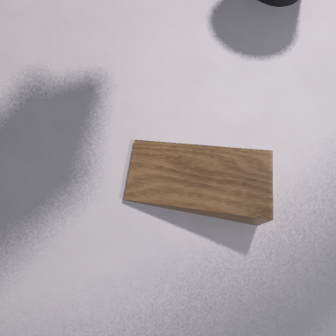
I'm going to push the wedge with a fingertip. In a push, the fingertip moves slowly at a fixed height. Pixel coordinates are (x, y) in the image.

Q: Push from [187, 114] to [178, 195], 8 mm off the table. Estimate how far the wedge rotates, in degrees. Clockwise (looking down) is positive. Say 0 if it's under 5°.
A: -47
